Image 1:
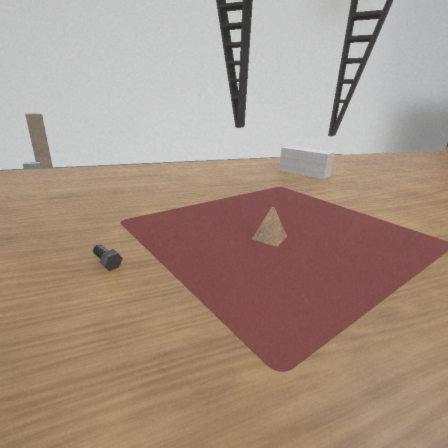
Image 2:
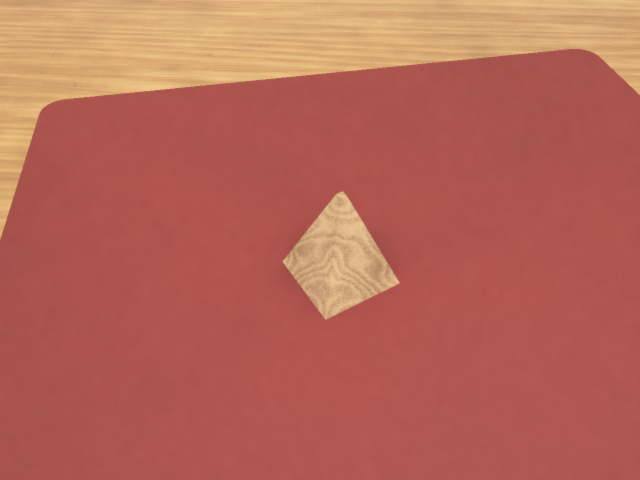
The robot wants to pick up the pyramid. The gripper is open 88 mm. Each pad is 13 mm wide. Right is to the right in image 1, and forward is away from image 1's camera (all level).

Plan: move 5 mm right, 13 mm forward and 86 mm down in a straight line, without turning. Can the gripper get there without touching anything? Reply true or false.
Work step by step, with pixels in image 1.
Path of the gripper's tip: (282, 131) to (275, 209)
Height above the table: 112 mm to 26 mm
Nothing is in the way.
Answer: true
